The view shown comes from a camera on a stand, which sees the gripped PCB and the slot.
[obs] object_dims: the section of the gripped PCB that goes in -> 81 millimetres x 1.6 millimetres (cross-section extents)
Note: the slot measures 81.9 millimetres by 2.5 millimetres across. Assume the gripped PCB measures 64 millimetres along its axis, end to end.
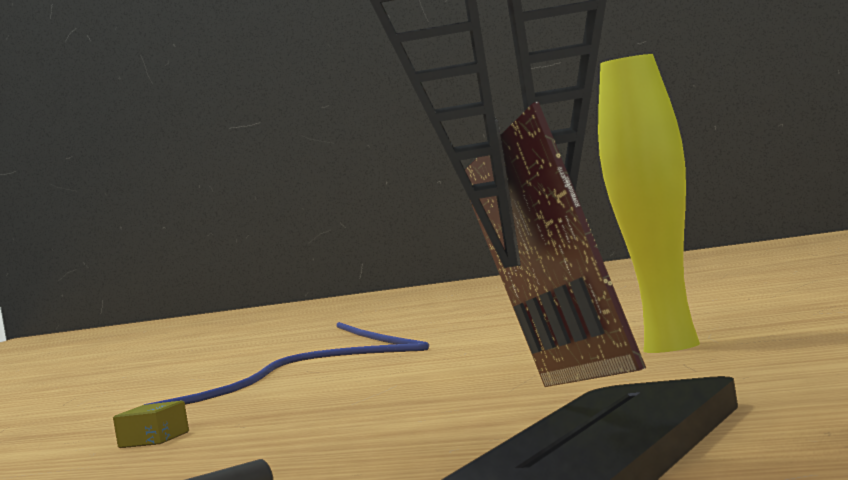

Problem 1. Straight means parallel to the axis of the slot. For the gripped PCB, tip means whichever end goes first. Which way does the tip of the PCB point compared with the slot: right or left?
Right

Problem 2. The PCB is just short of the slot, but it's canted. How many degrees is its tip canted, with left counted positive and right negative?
-12.9°

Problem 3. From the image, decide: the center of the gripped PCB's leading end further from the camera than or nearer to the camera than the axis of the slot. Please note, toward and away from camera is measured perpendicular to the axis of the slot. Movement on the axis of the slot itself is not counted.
further

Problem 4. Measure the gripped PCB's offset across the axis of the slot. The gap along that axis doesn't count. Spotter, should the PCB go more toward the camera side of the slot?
Yes

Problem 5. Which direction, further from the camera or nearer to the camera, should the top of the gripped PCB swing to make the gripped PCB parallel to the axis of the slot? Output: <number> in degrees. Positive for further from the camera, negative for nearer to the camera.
-5.1

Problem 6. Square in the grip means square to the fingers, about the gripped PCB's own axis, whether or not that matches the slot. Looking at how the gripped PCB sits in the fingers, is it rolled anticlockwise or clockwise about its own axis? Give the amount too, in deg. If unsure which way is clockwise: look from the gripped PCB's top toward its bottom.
anticlockwise, 12.6°

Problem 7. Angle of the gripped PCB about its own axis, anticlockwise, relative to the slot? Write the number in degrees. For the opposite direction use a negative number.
38.6

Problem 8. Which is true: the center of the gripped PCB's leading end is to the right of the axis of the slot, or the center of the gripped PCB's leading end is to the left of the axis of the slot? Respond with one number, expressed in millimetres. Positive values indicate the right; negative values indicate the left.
3

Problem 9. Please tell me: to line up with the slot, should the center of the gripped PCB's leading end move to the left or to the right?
left
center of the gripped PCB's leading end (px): (589, 378)
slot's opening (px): (583, 426)
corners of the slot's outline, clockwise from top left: (518, 466), (628, 394), (636, 393), (529, 465)
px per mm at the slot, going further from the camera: 0.7
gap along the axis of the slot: 11 mm
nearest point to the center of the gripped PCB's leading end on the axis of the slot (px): (576, 382)
